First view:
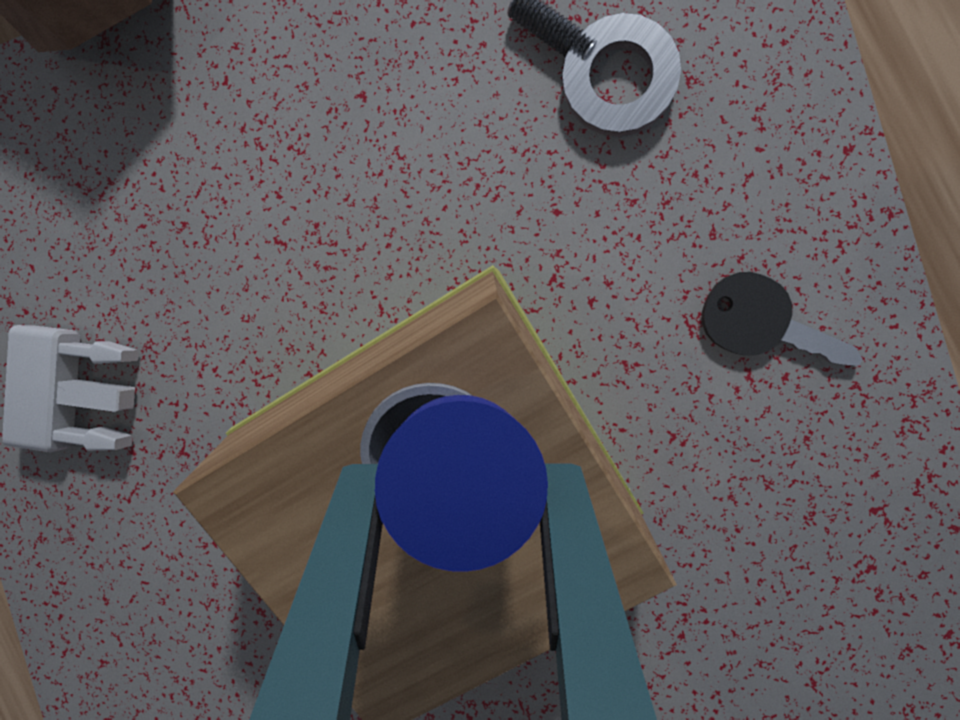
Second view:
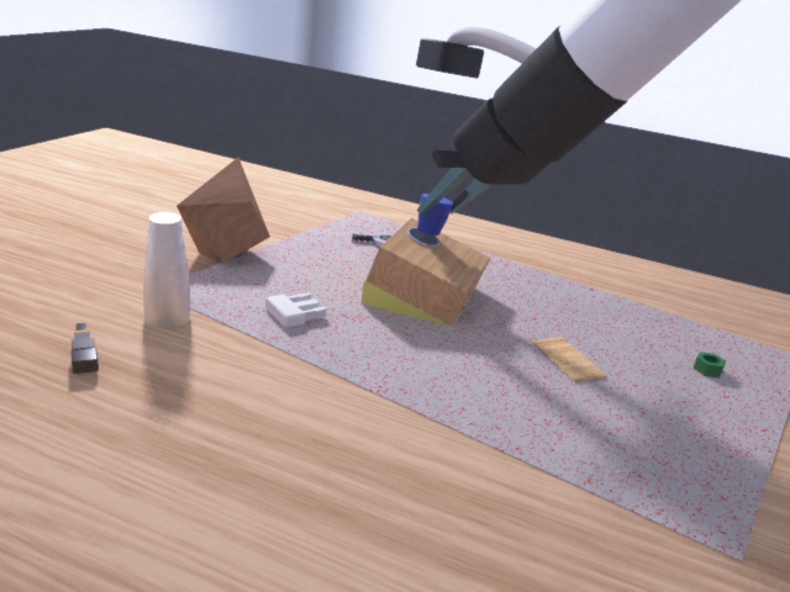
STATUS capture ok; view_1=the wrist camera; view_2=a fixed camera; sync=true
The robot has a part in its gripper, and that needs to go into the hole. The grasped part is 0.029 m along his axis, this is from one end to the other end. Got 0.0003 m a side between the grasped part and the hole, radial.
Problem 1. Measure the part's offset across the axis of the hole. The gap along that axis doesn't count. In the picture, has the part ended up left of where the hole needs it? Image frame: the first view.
No
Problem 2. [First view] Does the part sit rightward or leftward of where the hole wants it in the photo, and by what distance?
Rightward, 5.5 mm
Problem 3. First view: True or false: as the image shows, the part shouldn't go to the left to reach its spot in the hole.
False
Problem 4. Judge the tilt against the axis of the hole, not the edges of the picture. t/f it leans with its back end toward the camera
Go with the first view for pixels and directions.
true
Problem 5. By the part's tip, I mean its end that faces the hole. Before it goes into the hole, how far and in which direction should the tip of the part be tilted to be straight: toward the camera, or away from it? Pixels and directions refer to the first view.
12° toward the camera
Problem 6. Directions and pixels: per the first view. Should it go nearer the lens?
No
